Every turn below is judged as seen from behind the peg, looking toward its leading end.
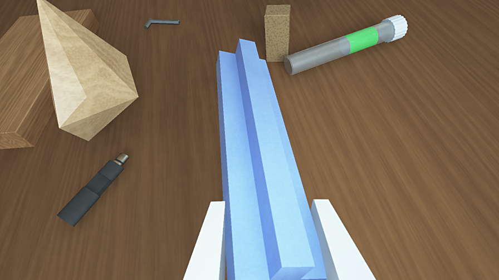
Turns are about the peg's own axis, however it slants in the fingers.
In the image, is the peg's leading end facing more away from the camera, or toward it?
away

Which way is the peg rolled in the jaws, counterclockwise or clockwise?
clockwise

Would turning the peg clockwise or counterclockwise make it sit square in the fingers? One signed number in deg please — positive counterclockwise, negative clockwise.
+16
